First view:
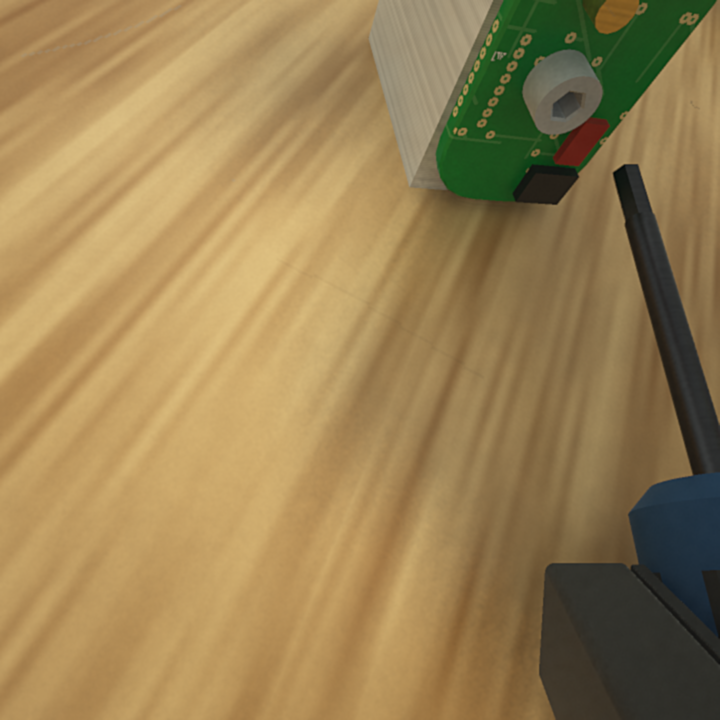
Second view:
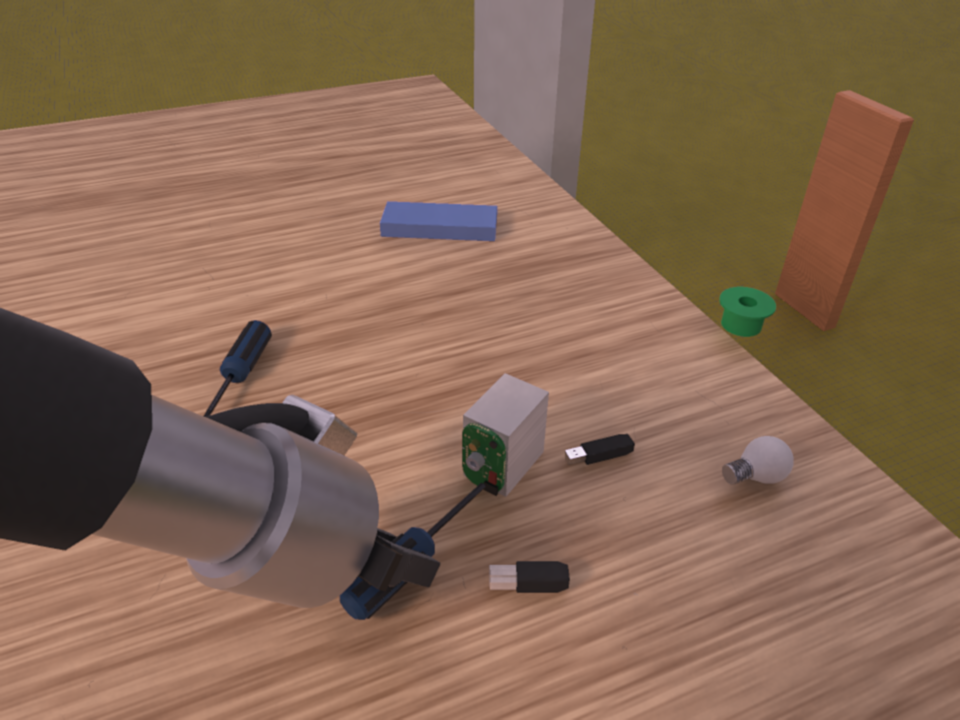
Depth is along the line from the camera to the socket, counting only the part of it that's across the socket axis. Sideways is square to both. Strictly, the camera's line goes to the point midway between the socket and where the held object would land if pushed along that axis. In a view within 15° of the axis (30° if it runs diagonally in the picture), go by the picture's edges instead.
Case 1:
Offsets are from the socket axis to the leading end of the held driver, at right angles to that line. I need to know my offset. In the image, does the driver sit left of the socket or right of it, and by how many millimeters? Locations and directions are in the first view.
Right of it, 3 mm

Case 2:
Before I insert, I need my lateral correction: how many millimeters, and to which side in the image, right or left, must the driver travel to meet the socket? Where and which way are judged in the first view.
3 mm, left

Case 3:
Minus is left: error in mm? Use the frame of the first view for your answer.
3 mm

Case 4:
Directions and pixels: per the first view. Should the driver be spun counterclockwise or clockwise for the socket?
Clockwise

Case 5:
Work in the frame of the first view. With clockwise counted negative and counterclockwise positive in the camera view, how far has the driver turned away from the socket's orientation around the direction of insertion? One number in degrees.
+14°

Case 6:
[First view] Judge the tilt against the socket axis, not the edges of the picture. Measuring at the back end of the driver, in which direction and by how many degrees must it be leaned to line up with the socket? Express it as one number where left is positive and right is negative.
-8°

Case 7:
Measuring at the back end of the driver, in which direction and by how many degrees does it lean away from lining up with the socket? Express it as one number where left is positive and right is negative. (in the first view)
+8°

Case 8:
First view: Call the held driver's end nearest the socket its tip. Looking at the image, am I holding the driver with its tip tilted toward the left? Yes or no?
No

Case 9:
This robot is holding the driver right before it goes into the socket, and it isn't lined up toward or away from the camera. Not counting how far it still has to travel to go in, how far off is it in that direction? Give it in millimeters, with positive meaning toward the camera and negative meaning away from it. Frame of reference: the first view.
-13 mm

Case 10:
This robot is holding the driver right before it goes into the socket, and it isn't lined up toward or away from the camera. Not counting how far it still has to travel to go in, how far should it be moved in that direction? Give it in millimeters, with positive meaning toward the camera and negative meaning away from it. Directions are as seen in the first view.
+13 mm

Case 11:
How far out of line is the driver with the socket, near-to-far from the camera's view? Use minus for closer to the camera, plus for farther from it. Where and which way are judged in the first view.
+13 mm
